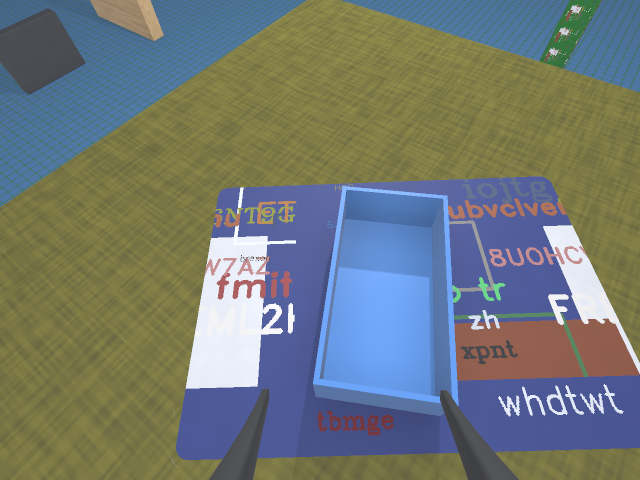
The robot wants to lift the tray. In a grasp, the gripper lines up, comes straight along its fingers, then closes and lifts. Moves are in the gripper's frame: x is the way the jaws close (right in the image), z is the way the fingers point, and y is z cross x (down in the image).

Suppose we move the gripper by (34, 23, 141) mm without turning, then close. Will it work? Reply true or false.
false

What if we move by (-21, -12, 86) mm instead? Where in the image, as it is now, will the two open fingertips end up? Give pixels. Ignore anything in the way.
(258, 291) and (374, 291)

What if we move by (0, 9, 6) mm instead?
(272, 400) and (434, 402)

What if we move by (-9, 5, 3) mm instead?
(251, 397) and (418, 398)

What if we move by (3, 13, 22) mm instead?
(282, 385) and (431, 386)

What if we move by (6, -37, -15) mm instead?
(272, 344) and (474, 344)

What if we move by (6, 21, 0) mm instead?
(283, 428) and (448, 430)

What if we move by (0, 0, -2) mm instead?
(268, 396) and (441, 397)
